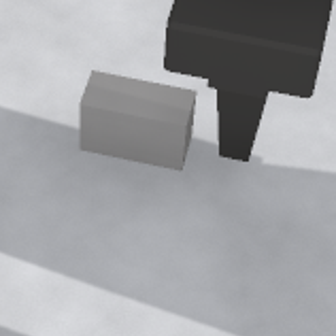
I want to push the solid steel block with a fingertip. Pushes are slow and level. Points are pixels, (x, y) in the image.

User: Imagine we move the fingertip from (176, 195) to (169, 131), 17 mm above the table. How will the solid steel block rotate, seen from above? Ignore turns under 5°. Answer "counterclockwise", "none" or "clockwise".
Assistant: counterclockwise
